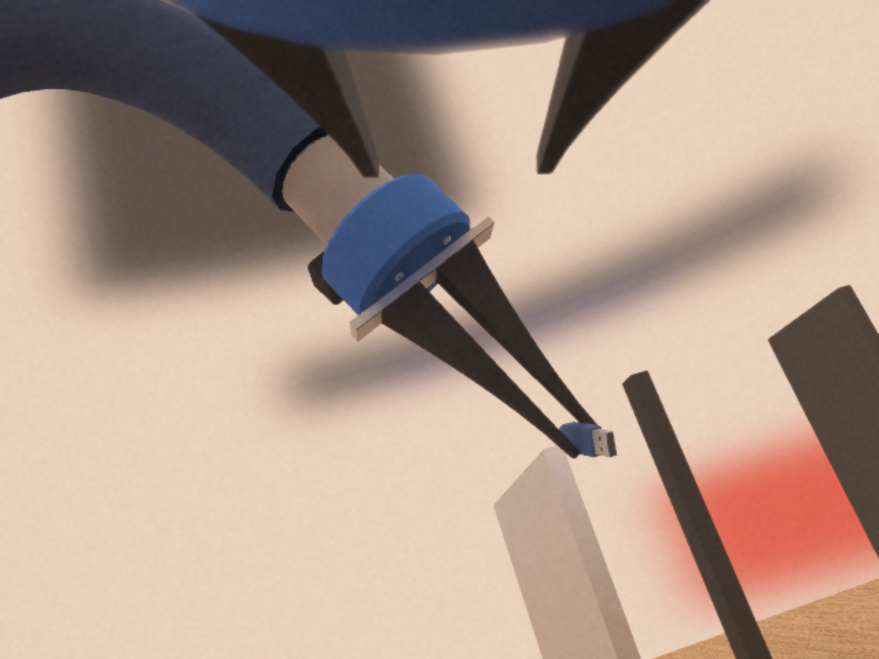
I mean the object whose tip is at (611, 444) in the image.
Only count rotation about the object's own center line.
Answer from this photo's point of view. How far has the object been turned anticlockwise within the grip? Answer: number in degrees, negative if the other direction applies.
-28

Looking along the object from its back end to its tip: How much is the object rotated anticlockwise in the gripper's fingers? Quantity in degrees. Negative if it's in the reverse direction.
28

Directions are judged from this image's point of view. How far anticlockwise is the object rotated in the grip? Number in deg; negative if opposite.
-28

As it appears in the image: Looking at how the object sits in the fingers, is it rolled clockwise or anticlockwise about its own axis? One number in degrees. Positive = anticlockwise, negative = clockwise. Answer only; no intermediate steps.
-28

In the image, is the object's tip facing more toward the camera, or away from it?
toward
